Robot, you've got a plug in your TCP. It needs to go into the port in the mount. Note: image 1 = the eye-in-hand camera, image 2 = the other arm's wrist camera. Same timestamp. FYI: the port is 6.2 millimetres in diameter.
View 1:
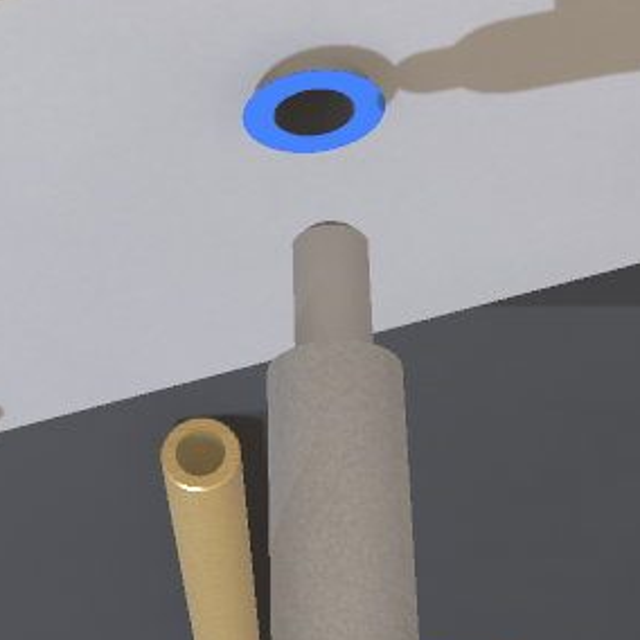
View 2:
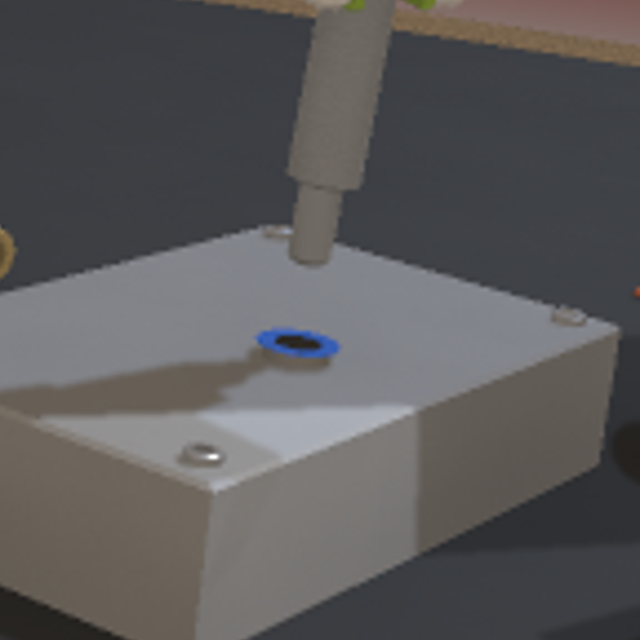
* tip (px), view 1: (329, 234)
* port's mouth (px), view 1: (314, 112)
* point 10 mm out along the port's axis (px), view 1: (329, 224)
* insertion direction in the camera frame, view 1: [-0.11, -0.81, 0.57]
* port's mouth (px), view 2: (298, 343)
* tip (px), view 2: (307, 263)
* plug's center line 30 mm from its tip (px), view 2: (351, 33)
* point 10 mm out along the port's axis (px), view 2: (307, 268)
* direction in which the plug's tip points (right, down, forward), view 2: [-0.17, 0.97, 0.19]
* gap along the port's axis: 11 mm
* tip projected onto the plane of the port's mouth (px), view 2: (297, 342)
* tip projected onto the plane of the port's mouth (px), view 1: (314, 114)
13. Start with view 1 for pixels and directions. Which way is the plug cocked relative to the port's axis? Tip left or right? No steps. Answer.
right
